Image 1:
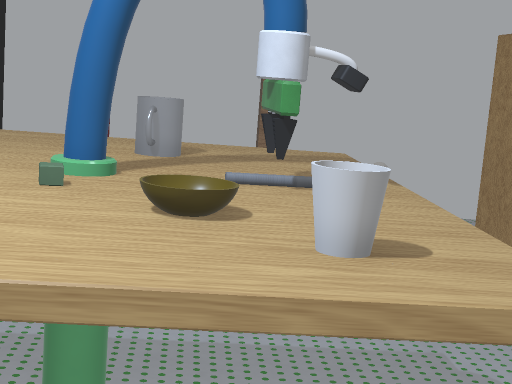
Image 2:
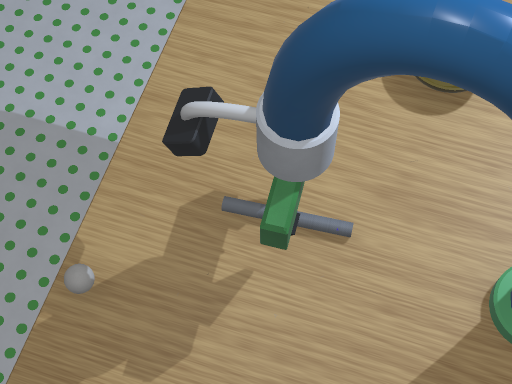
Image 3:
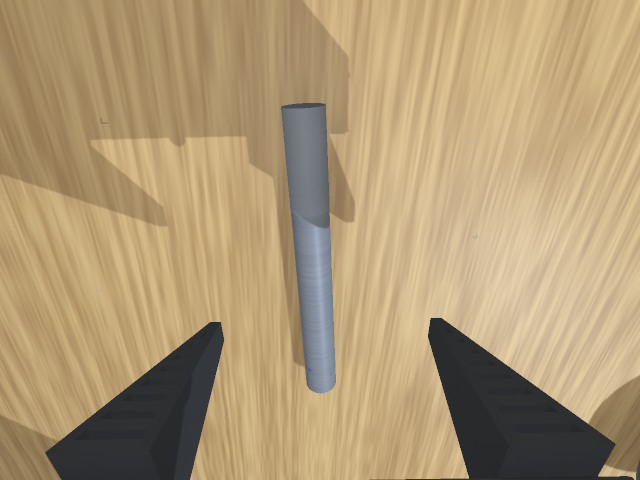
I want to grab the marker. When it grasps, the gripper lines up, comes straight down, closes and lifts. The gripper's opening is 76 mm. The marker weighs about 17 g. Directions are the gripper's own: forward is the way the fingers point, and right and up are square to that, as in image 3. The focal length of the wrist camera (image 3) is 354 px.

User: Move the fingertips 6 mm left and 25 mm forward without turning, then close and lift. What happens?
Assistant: The fingers miss it, and close on air.

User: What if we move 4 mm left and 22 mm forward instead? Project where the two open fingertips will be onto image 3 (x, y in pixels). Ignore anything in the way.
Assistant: [226, 295] and [406, 291]

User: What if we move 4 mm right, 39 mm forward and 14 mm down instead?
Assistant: [254, 297] and [411, 294]
